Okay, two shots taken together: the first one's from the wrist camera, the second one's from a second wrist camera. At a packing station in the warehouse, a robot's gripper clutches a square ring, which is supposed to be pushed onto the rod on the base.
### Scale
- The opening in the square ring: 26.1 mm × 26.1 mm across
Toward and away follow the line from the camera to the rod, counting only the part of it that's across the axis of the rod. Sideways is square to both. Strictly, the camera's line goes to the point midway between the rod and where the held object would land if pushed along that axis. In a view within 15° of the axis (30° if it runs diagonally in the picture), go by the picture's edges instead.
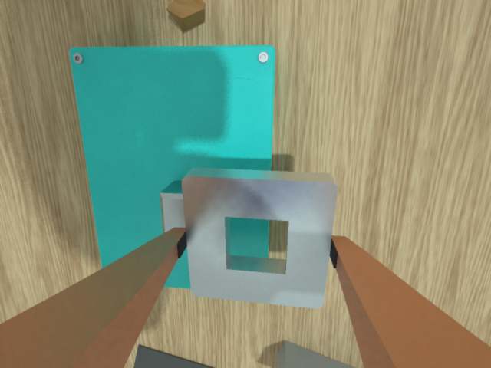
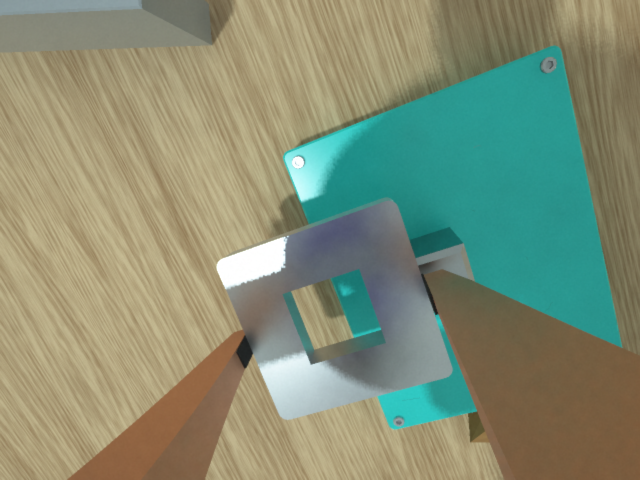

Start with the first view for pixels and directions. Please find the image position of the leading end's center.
(258, 233)

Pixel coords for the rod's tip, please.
(181, 216)

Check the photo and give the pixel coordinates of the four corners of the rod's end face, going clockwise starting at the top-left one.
(162, 198), (198, 200), (200, 234), (165, 232)

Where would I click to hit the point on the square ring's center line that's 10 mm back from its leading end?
(256, 245)

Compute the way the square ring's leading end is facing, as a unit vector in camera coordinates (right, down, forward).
[0.14, -0.37, 0.92]

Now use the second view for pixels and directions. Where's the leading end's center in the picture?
(335, 306)

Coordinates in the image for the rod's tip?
(442, 283)

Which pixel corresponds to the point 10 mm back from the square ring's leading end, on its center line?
(334, 317)

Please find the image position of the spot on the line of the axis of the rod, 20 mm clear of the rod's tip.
(455, 310)

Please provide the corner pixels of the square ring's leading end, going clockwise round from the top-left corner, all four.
(225, 254), (391, 194), (447, 358), (287, 402)

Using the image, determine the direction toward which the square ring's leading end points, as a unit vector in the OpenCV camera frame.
[0.11, -0.20, 0.97]

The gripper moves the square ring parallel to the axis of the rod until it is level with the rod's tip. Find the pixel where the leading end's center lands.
(336, 301)

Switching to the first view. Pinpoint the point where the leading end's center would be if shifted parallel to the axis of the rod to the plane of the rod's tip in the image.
(258, 229)

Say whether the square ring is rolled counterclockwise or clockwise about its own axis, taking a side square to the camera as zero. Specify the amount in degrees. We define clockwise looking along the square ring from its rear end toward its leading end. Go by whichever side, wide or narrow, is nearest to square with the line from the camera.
Counterclockwise, 7.9°

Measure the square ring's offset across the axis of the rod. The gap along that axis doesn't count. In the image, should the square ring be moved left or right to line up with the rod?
Left

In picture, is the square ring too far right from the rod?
Yes

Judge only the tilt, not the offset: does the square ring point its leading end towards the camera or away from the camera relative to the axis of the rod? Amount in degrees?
Towards, 5.2°

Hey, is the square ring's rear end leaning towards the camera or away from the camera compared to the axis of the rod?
Away
